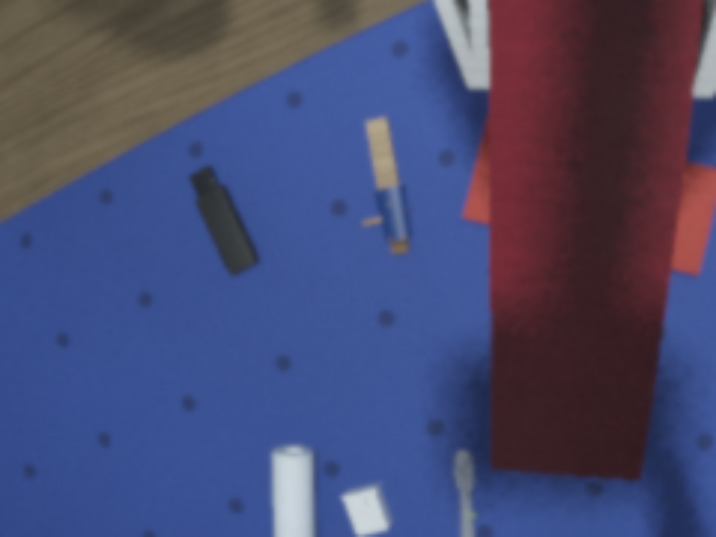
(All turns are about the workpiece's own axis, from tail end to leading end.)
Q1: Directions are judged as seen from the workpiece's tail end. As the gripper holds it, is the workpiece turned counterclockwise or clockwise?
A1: clockwise
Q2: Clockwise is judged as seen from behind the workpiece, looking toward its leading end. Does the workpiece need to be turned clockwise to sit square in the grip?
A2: no
